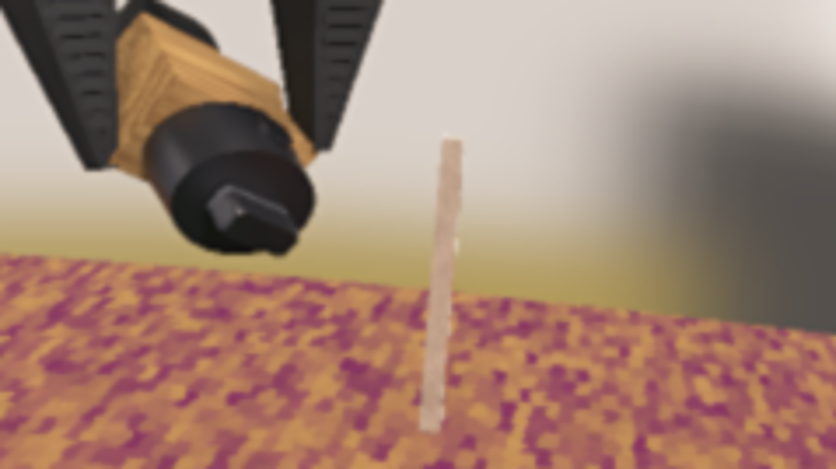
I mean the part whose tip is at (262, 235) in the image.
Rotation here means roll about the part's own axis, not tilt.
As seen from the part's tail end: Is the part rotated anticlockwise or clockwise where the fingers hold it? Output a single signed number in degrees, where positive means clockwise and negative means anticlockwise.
-30
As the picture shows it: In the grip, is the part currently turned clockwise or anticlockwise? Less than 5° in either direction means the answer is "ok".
clockwise
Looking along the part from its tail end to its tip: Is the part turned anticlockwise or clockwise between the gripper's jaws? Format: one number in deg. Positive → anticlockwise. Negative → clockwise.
30
